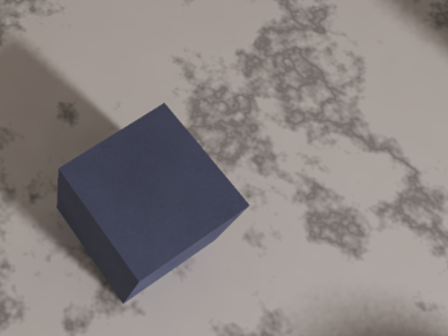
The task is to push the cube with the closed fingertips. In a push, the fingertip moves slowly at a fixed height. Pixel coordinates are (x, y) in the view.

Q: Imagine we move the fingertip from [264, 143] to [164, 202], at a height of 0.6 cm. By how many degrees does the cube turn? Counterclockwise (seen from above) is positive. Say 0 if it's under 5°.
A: 0
